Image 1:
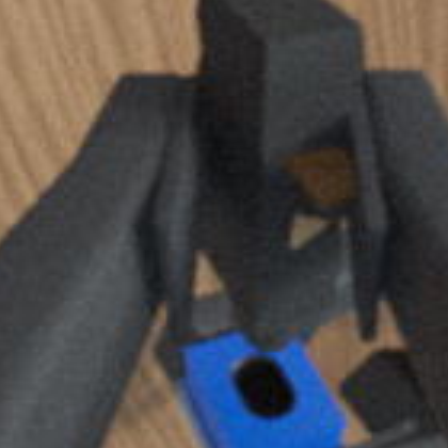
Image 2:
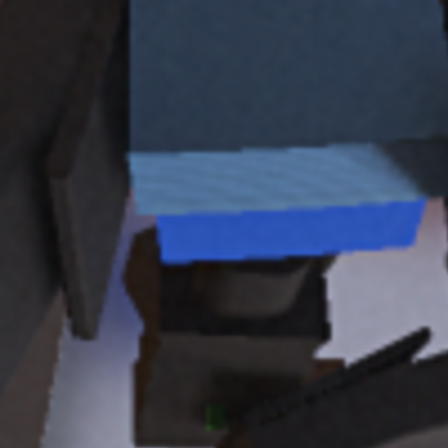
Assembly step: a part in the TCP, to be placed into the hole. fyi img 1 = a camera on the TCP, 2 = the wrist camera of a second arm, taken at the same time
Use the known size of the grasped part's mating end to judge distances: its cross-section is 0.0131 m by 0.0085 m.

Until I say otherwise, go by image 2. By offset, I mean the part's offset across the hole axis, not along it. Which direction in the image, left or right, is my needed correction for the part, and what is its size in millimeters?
Right, 2 mm
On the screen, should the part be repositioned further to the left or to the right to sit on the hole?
It should be repositioned further to the right.
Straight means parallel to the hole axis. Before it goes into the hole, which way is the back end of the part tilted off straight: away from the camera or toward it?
The back end is tilted 4° toward the camera.
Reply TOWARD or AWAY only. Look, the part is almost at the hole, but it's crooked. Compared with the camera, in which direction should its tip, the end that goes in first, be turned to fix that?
TOWARD
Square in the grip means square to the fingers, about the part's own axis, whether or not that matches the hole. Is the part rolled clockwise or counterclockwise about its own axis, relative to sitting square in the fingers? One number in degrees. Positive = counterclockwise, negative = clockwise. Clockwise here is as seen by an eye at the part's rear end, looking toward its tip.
27
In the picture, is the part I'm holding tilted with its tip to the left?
No
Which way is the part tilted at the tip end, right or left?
Right
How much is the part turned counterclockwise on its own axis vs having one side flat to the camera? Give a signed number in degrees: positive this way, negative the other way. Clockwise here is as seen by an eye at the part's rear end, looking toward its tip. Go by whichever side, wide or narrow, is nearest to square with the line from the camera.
-20
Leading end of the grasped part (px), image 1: (262, 326)
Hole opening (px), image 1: (263, 386)
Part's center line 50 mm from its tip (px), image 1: (274, 63)
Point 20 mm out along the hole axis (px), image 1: (268, 330)
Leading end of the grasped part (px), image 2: (260, 245)
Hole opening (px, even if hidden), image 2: (280, 169)
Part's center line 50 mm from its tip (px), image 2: (204, 396)
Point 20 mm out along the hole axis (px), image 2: (275, 250)
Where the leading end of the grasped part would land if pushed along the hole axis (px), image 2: (263, 168)
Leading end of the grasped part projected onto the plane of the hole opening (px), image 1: (258, 379)
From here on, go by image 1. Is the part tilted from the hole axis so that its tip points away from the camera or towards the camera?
Towards
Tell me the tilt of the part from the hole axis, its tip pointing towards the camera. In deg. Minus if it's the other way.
10
